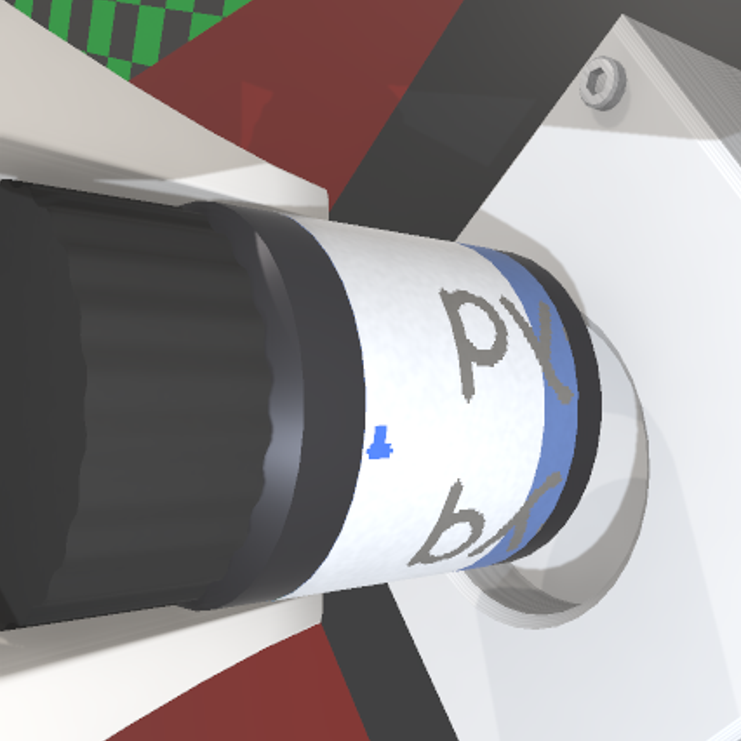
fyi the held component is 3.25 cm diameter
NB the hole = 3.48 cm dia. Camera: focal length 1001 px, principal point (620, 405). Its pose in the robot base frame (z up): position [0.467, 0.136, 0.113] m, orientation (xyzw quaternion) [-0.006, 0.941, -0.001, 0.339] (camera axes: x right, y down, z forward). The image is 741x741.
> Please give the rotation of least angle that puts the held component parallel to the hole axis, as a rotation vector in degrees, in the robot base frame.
[0, 0, 0]

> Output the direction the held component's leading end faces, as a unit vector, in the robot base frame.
[0.00, 0.00, -1.00]

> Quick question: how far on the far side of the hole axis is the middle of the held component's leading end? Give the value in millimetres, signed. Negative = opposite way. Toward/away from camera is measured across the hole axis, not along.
-3

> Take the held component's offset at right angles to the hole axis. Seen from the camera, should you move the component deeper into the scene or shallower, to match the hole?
Deeper

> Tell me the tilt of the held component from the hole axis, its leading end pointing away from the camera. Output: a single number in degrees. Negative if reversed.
0

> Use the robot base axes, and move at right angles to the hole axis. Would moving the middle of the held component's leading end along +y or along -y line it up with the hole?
+y

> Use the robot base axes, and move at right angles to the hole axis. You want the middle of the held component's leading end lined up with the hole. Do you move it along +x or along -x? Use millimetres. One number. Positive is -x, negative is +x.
-3

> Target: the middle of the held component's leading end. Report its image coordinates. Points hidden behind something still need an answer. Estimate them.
(497, 407)

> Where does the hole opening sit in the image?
(518, 460)

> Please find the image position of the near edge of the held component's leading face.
(599, 402)

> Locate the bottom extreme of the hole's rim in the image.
(521, 615)

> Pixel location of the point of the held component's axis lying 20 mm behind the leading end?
(335, 406)

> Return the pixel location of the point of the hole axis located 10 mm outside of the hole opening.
(449, 464)

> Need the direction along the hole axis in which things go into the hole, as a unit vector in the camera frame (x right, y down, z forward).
[0.64, 0.01, 0.77]

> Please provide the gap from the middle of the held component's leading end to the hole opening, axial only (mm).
6

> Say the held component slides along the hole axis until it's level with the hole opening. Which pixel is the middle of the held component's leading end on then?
(538, 407)
